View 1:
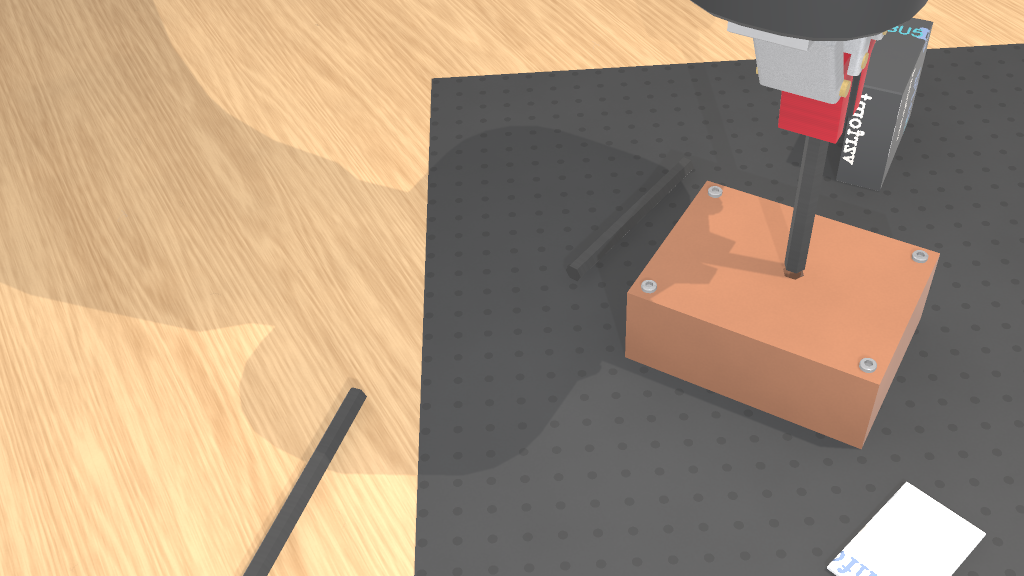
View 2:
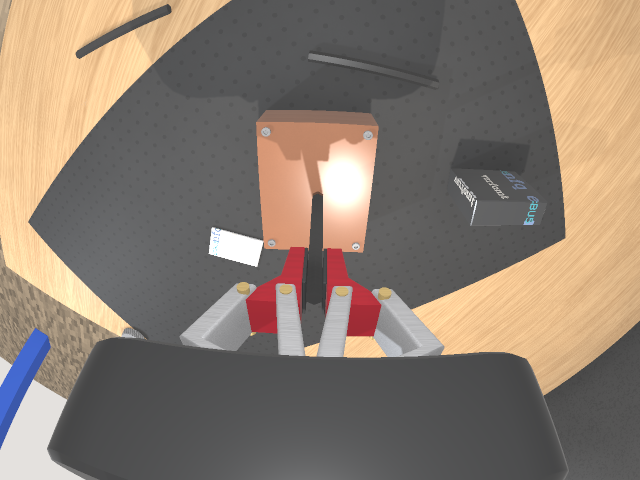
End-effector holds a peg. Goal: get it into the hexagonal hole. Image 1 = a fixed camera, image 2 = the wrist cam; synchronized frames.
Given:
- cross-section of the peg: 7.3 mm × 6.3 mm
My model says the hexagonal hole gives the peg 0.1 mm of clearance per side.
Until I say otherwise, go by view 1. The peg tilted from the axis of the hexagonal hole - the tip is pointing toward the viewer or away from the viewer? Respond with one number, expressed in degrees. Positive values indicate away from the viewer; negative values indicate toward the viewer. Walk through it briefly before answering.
If it were straight, the peg would be seen about 47° from end-on
It's seen about 48° from end-on
Its back end leans 48 - 47 = 1° away from the viewer, so its tip points toward the viewer
Answer: -1
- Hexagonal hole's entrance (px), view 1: [793, 272]
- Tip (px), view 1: [794, 266]
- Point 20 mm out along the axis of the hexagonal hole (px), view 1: [801, 228]
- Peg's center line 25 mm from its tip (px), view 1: [804, 209]
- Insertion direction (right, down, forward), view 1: [0.05, 0.71, 0.71]
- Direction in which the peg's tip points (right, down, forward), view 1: [0.04, 0.71, 0.70]
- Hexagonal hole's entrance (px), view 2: [317, 196]
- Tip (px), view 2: [317, 198]
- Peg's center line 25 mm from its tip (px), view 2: [316, 221]
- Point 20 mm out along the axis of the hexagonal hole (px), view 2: [316, 213]
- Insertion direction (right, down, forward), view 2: [0.02, -0.58, 0.82]
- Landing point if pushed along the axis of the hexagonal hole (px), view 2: [317, 196]
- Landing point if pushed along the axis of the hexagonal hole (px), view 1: [793, 272]
